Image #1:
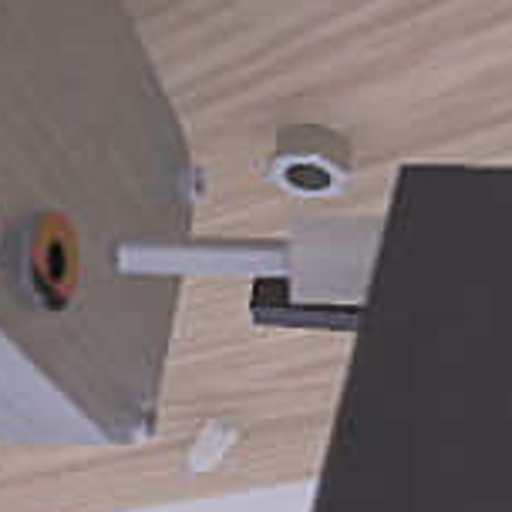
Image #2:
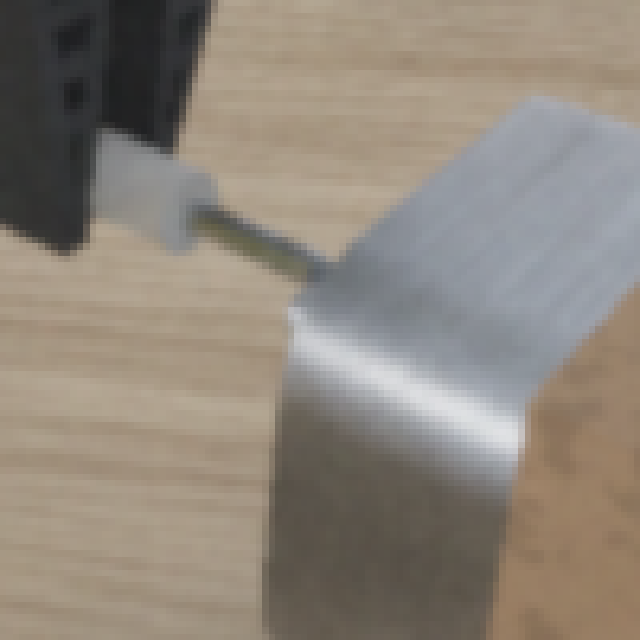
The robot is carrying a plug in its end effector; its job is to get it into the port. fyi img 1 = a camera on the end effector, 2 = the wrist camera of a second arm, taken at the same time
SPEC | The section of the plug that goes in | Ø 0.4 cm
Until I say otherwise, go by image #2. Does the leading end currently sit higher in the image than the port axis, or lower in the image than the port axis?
Lower

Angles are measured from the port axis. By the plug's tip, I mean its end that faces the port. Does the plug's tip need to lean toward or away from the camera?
It needs to lean away from the camera.

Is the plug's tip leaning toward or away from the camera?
It's leaning toward the camera.
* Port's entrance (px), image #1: (56, 261)
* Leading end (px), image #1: (116, 253)
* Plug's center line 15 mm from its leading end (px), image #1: (263, 256)
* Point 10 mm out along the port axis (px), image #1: (152, 264)
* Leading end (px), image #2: (323, 274)
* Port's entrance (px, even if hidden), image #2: (377, 287)
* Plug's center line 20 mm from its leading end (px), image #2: (176, 206)
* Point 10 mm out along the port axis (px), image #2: (290, 250)
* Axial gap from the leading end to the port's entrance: 6.0 mm
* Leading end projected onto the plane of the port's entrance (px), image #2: (376, 297)
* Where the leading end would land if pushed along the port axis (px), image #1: (58, 251)
